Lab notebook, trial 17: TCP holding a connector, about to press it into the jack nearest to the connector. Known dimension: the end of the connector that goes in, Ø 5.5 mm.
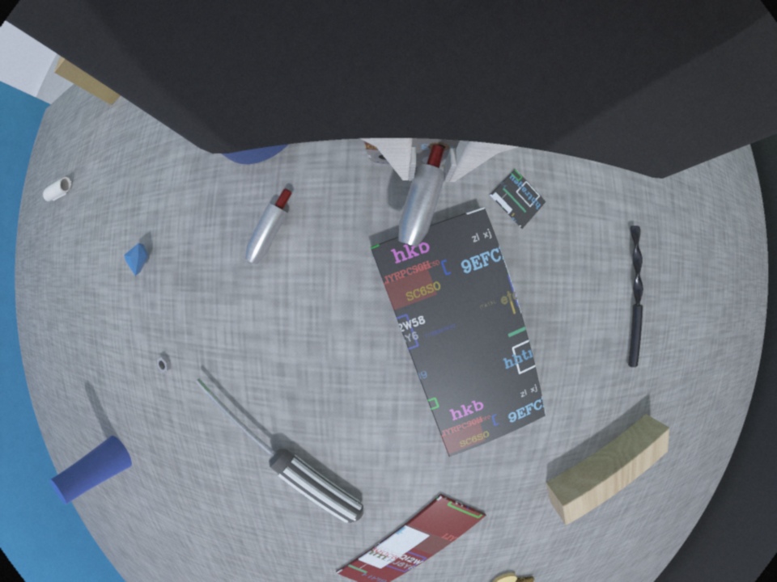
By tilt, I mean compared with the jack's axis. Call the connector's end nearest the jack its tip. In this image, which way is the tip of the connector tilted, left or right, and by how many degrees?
Right, 14 degrees
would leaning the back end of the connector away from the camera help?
no
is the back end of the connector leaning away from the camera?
yes
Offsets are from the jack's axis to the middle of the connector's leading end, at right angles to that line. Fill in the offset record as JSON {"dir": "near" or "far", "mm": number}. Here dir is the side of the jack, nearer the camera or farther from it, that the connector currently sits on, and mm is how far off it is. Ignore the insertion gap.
{"dir": "near", "mm": 4.3}
